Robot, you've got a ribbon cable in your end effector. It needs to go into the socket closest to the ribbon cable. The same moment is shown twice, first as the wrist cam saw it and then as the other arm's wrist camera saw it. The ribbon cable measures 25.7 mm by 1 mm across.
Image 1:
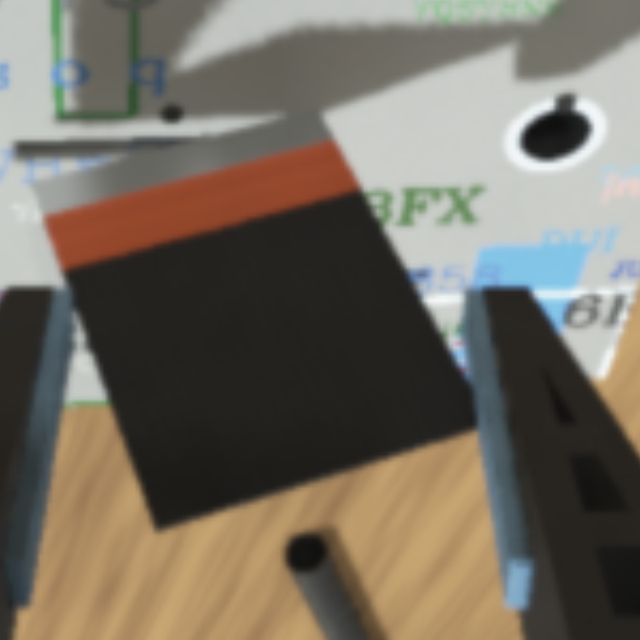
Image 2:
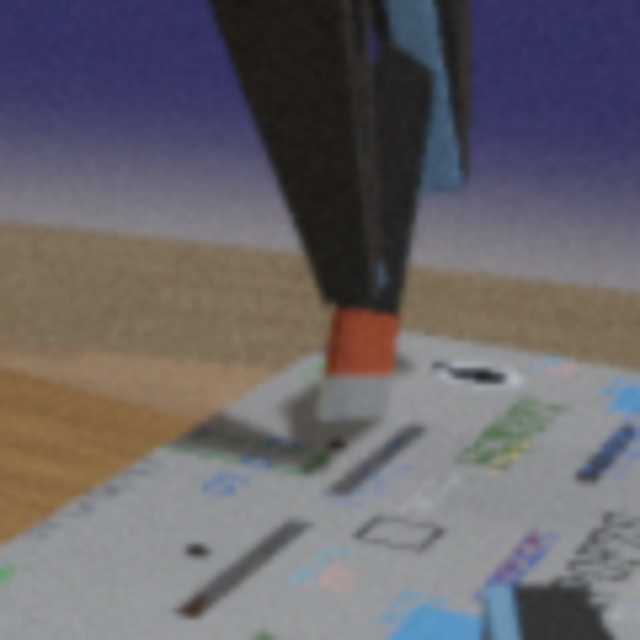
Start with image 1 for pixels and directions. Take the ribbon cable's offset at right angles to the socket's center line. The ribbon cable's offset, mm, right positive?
0.6 mm
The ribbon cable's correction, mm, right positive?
-0.6 mm
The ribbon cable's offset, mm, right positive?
0.6 mm
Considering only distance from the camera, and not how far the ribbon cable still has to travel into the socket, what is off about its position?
It is too close to the camera
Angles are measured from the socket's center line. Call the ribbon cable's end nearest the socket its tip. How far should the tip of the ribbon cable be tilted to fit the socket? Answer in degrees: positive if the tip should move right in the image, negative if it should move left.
+13°
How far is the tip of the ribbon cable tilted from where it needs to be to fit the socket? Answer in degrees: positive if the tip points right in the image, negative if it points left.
-13°
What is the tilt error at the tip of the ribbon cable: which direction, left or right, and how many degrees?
Left, 13°
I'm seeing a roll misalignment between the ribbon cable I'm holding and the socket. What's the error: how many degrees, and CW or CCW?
4° CCW
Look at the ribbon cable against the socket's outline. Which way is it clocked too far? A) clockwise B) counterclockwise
B
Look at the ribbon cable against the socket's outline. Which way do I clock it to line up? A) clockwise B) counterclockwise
A
